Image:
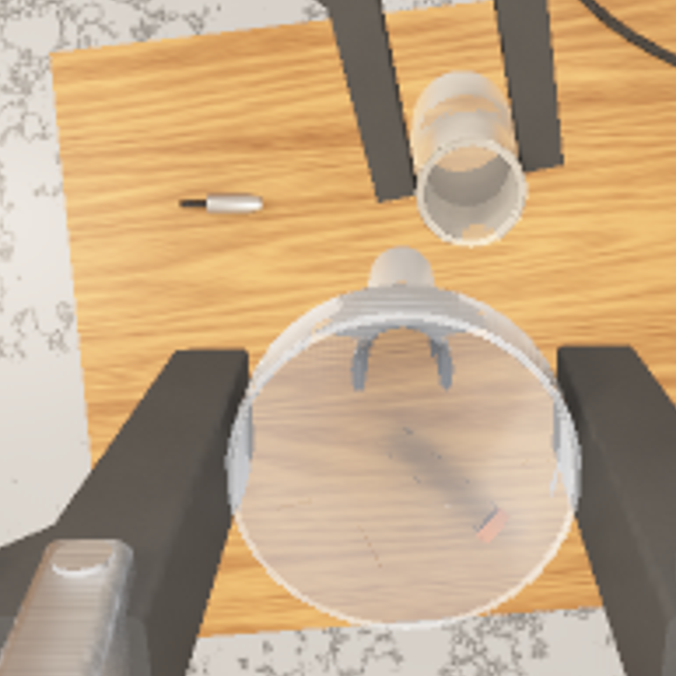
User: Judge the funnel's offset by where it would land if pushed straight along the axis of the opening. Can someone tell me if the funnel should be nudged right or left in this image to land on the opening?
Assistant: It should be nudged right.
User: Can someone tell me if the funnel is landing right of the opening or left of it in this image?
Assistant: It's landing left of it.
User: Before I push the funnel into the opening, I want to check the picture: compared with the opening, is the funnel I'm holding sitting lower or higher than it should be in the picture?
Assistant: lower
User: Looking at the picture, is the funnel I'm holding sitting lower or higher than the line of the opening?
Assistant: lower
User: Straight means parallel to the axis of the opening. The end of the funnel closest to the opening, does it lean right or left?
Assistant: It leans left.
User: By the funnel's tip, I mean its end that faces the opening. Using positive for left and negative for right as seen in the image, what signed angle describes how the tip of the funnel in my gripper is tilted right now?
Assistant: 2°
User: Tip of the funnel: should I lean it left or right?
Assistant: Right.
